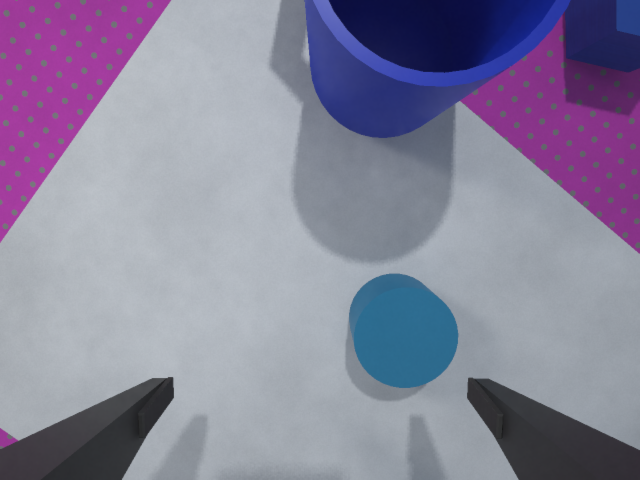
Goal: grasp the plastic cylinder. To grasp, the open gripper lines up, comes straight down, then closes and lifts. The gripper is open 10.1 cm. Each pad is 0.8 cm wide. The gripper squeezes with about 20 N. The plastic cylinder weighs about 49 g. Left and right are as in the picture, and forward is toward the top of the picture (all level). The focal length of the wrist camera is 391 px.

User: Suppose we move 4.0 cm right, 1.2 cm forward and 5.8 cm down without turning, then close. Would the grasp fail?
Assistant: No.

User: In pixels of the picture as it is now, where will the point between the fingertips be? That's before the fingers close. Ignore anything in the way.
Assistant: (401, 306)

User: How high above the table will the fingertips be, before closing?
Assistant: 1.6 cm
